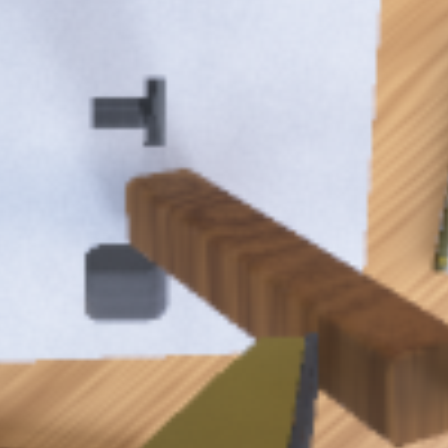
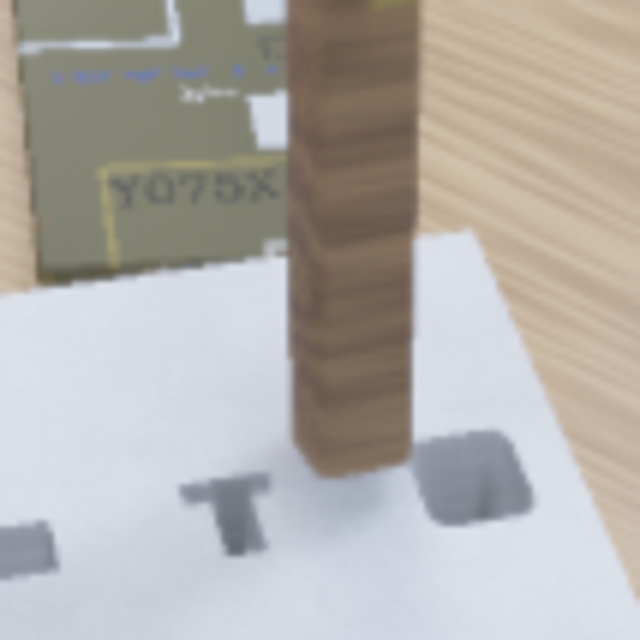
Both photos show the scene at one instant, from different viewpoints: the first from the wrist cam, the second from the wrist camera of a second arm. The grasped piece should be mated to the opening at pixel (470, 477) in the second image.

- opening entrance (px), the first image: [126, 283]
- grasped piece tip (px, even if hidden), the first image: [160, 207]
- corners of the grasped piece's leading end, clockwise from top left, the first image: [126, 180], [191, 169], [193, 233], [129, 245]
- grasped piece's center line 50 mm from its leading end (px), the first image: [339, 328]
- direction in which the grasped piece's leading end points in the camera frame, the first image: [-0.55, -0.24, 0.80]
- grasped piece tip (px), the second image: [349, 448]
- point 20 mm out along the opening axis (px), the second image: [499, 352]
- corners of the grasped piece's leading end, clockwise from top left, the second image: [289, 434], [376, 417], [411, 464], [321, 481]
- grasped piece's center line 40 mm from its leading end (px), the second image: [352, 93]
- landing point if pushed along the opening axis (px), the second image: [347, 461]
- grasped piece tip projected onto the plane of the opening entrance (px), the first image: [159, 202]
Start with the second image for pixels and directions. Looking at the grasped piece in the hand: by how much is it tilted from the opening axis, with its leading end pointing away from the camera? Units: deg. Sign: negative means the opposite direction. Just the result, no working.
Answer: -18.1
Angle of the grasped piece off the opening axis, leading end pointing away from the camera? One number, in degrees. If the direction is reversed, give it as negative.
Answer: -18.1
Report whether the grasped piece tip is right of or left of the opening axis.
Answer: left
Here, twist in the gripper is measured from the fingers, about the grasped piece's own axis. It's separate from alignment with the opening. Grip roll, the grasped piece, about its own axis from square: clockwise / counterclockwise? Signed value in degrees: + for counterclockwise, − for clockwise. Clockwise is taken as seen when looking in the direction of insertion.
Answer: -0.9
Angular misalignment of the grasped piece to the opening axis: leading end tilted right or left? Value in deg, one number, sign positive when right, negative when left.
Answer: 8.1
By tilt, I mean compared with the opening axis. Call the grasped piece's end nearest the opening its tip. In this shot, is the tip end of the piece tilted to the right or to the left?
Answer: It's tilted to the right.
